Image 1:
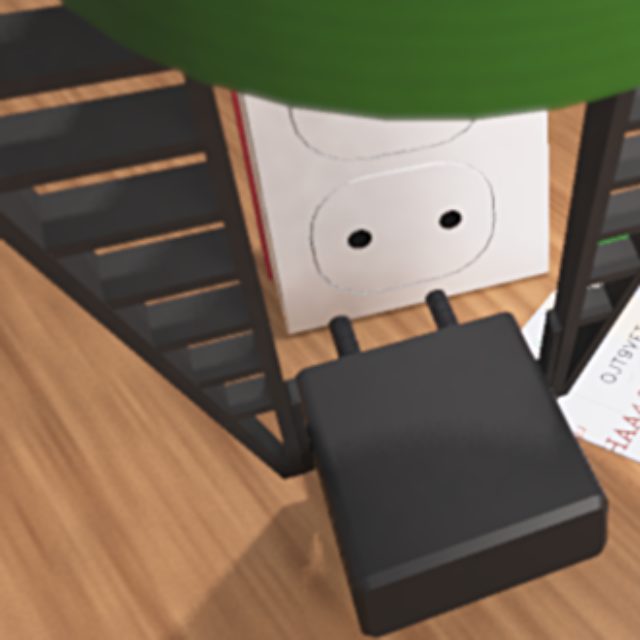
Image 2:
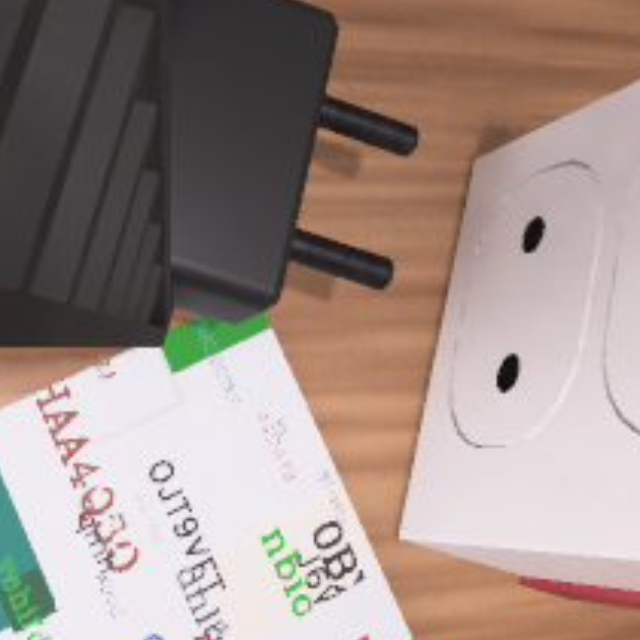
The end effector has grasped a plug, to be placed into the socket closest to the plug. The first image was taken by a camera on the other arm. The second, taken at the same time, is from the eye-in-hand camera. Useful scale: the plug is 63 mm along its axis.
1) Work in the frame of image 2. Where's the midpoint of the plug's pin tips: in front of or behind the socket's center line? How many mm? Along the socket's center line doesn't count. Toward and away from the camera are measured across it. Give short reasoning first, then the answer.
Image 2: leading end at [400, 208], socket at [520, 302]
Image 1: leading end at [387, 308], socket at [405, 229]
Let g be the gap along the axis, d the offset away from image 2's camera, and s the offset downward in image 2
s ≈ -6.2 mm
In image 2 it looks 18.5 mm out along the axis: 0.88 g + 0.48 d + 0.01 s = 18.5
In image 1 it looks -9.0 mm across the axis (right is positive): -0.54 d + 0.84 s = -9.0
Solving: g = 17.3 mm, d = 7.0 mm
Final answer: 7.0 mm behind
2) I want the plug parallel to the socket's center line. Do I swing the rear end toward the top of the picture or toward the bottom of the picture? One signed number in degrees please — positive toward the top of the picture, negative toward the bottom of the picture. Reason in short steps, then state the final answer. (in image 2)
Leading end at [400, 208]
30 mm back along its center line: [189, 136]
If it were straight, that would be at [192, 129]
The difference has a component of 6.8 px toward the bottom of the picture
At about 7.9 px/mm, that's 6.8 / 7.9 = 0.9 mm
Its rear end leans asin(0.9 / 30) = 2° that way, so its leading end points toward the top of the picture
Final answer: 2
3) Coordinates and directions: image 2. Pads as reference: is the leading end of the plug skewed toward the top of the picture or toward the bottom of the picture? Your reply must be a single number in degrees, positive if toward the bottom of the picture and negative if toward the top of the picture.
-1
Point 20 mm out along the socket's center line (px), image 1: [430, 289]
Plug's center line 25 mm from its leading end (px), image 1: [422, 399]
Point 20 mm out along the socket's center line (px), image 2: [385, 253]
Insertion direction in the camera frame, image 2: [0.91, 0.33, 0.23]
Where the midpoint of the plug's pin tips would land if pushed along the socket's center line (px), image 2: [512, 250]
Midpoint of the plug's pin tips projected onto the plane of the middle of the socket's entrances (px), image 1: [368, 255]
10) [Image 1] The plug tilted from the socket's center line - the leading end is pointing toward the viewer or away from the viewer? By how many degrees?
1° toward
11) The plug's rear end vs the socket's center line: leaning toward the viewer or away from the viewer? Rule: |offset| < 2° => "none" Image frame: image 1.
none
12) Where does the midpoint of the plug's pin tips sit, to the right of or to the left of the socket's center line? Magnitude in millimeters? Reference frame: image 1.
8.9 mm left
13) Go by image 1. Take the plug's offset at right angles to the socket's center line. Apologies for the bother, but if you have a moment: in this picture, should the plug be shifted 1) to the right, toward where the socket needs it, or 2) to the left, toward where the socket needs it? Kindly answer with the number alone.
1
